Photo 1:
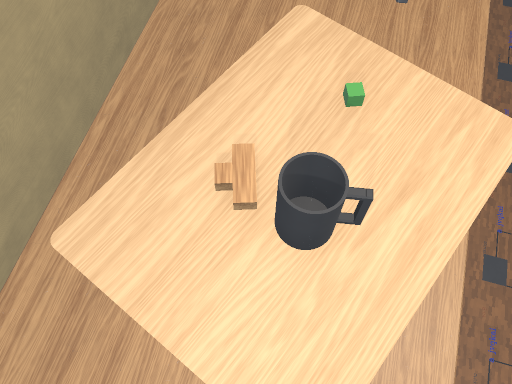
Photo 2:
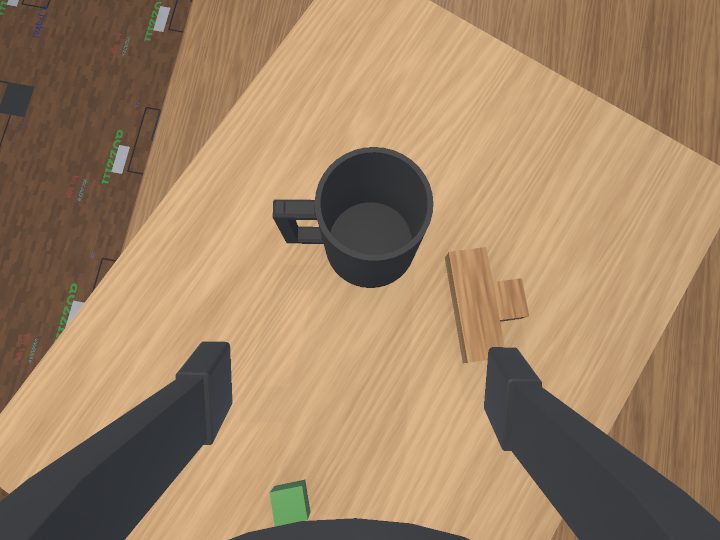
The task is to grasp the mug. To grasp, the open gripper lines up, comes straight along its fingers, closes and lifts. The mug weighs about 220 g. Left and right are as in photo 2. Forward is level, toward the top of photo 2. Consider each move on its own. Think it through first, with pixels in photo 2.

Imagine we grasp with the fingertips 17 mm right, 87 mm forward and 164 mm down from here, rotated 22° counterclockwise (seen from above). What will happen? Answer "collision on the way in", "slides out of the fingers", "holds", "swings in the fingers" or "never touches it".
Open fingertips: (328, 257) and (442, 215)
Their height above the table: 82 mm
Way in: clear.
The fingers overlap it by 26 mm from their tips.
Width at the pads: 68 mm
Once gripped, the pads press on it about 5° from head-on.
Weight: about 220 g
Center of mass: (362, 227)
The pads can hold that.
Answer: holds

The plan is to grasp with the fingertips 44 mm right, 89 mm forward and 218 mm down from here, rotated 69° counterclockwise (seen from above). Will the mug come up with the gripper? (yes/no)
Open fingertips: (399, 301) and (437, 205)
Their height above the table: 29 mm
Way in: clear.
The fingers overlap it by 15 mm from their tips.
They meet a corner or a slope.
That's too steep for friction to hold.
Answer: no
